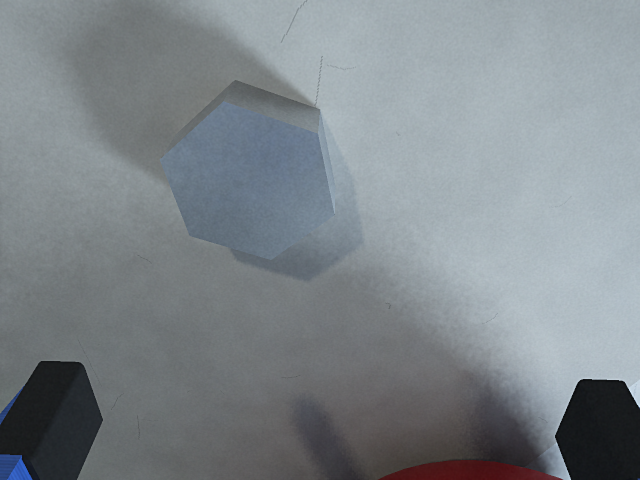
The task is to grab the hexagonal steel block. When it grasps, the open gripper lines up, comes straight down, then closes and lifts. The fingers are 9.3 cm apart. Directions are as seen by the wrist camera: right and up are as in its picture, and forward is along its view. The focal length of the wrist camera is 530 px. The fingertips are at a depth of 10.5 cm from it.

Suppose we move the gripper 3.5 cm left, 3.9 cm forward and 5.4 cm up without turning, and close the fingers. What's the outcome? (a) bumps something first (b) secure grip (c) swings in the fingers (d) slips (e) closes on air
b

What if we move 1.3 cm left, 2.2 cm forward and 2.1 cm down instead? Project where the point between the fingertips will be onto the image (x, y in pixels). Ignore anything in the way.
(272, 460)

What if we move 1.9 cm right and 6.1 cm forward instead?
(386, 341)

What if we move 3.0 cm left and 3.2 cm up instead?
(177, 240)

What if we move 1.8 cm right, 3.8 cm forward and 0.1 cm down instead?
(391, 363)

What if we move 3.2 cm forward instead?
(325, 362)

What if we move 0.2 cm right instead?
(339, 400)

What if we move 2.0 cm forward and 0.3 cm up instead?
(326, 361)
